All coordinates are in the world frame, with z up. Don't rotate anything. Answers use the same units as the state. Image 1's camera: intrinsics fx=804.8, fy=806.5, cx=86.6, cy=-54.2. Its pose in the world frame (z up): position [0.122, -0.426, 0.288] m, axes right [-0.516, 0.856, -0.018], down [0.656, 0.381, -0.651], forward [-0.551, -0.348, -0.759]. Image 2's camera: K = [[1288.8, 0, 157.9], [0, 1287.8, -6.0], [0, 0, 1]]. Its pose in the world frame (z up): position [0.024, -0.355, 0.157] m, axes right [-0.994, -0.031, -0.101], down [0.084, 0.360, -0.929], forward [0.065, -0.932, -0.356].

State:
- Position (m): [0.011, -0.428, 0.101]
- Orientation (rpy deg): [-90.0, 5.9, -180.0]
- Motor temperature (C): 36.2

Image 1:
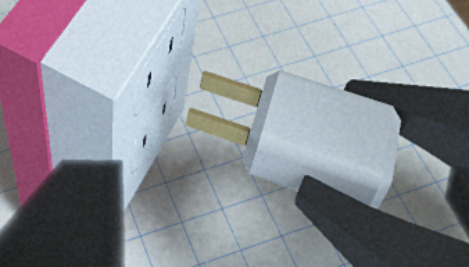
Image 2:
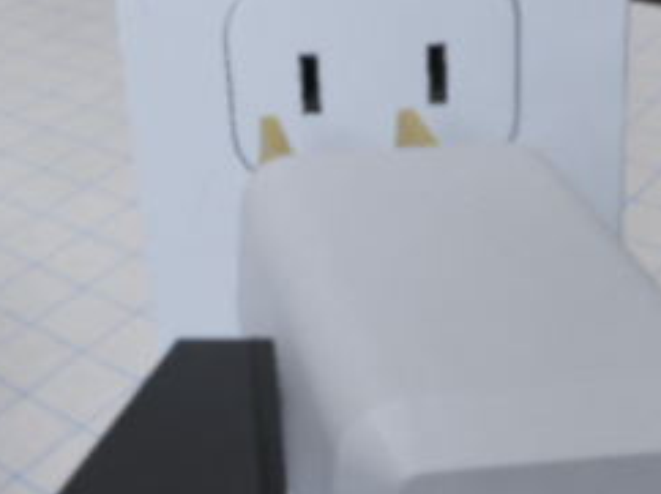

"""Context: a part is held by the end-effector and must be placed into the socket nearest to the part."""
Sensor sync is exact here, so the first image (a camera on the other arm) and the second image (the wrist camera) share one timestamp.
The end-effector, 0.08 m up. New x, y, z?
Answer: [0.011, -0.428, 0.181]
